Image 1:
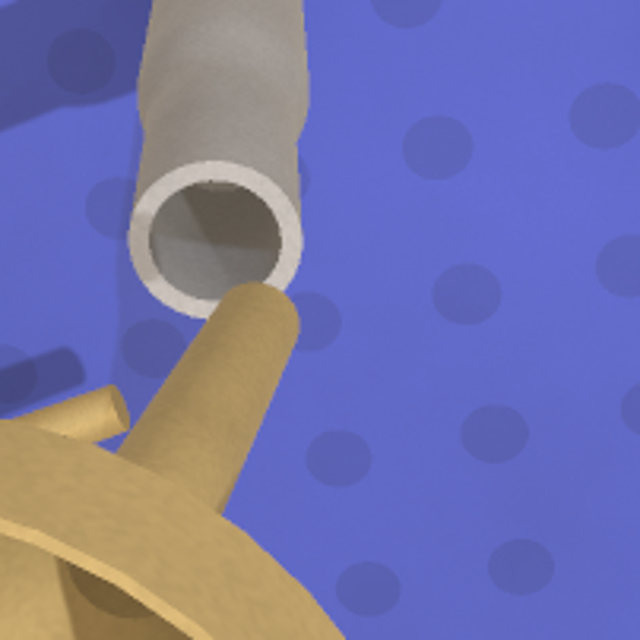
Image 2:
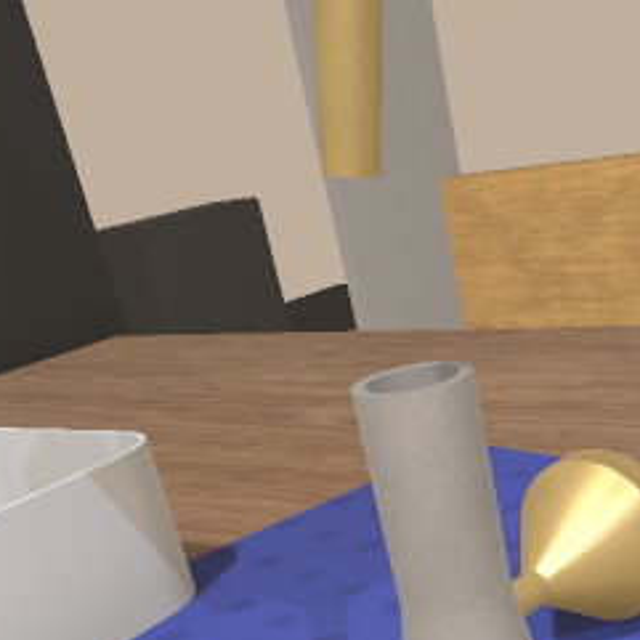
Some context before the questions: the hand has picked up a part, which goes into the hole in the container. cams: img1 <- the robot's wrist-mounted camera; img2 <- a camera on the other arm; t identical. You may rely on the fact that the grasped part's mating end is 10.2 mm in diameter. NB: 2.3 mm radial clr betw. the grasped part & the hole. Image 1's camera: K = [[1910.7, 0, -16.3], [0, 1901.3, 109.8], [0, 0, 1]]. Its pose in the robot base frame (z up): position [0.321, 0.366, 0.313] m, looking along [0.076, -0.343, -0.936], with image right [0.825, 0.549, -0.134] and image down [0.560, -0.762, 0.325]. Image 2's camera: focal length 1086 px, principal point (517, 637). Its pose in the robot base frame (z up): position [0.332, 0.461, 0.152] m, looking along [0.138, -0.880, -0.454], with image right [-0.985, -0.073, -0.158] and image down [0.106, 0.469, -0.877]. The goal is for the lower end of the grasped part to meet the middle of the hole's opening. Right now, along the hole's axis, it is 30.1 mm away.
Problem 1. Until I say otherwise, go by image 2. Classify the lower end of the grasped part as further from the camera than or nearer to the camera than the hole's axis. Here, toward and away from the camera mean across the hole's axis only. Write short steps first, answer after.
Image 2: tip at (351, 176), hole at (411, 378)
Image 1: tip at (257, 322), hole at (214, 241)
Let g be the gap along the axis, d the offset away from image 2's camera, and s the offset to the right in image 2
s ≈ -2.6 mm
In image 2 it looks 28.1 mm out along the axis: 0.98 g + 0.22 d = 28.1
In image 1 it looks 7.5 mm out along the axis: 0.39 g + 0.86 d - 0.33 s = 7.5
Solving: g = 30.0 mm, d = -5.9 mm
So: nearer

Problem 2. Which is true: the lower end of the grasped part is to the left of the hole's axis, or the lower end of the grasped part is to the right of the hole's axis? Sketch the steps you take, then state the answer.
Tip at (351, 176), hole at (411, 378)
Gap along the axis ≈ 30.1 mm
Pushed straight in, it lands at (396, 390)
Its miss has a component of 17.0 px to the left
Scale that way ≈ 6.55 px/mm
Offset = 17.0 / 6.55 = 2.6 mm
So: left

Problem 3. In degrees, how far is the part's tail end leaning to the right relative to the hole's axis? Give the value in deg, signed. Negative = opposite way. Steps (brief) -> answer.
Tip at (351, 176)
10 mm back along its center line: (349, 95)
If it were straight, that would be at (334, 96)
The difference has a component of 15.3 px to the right
At about 7.48 px/mm, that's 15.3 / 7.48 = 2.0 mm
Its tail end leans asin(2.0 / 10) = 12° that way, so its tip points to the left
So: 12
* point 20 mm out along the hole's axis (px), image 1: (210, 317)
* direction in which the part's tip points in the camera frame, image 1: [0.33, -0.26, 0.91]
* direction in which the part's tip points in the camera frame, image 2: [-0.04, 0.91, 0.41]
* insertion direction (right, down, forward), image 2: [0.16, 0.88, 0.45]
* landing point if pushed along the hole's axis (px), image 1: (257, 206)

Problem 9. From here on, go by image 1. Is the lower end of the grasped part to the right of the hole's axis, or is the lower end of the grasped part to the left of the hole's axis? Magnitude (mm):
right, 4.6 mm

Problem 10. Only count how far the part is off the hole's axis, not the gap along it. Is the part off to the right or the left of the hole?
It's off to the right.

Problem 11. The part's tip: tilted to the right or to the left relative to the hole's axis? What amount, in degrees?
right, 11°
